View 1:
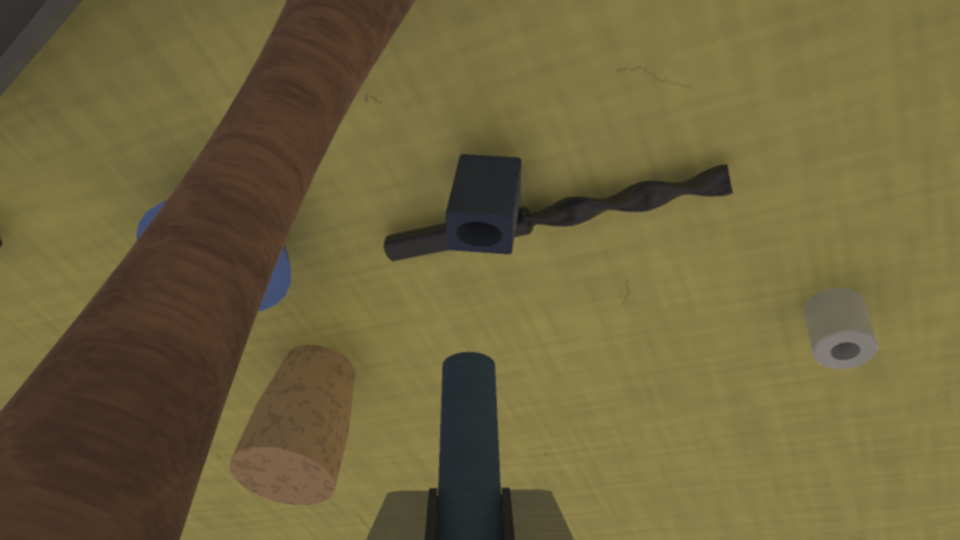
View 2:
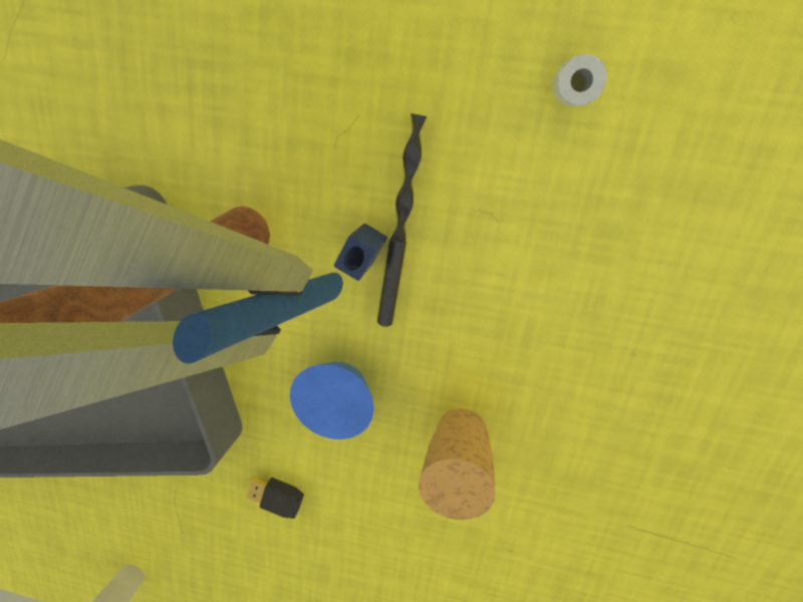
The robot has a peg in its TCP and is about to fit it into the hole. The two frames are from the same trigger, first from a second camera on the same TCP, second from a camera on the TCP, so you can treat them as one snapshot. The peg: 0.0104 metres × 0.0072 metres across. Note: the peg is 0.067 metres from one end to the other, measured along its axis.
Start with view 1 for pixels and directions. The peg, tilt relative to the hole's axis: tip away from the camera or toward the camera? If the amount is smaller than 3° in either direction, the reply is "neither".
Away

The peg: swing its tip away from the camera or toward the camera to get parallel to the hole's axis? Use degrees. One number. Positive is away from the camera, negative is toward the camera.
-10

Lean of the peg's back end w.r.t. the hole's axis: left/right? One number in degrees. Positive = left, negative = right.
-7

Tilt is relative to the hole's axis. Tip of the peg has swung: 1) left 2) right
1

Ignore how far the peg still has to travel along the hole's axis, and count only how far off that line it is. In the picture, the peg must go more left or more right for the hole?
More left

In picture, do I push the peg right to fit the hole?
No

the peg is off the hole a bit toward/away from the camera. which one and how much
away, 1.4 mm

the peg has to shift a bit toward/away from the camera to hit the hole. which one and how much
toward, 1.4 mm
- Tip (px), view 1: (468, 365)
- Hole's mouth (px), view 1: (479, 234)
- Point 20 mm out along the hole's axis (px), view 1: (466, 297)
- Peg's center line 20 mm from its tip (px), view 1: (469, 443)
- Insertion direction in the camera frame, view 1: [0.13, -0.69, 0.71]
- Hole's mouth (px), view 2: (354, 258)
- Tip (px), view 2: (330, 287)
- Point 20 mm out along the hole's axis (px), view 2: (338, 274)
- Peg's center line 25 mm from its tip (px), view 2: (295, 300)
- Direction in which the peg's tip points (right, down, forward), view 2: [0.24, -0.17, 0.96]
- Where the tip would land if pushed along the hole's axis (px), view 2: (361, 255)
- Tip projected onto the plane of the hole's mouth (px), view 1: (490, 241)

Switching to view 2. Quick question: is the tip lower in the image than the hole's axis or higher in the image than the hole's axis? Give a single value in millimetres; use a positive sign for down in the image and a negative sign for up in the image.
-1.4

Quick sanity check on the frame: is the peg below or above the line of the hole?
Above
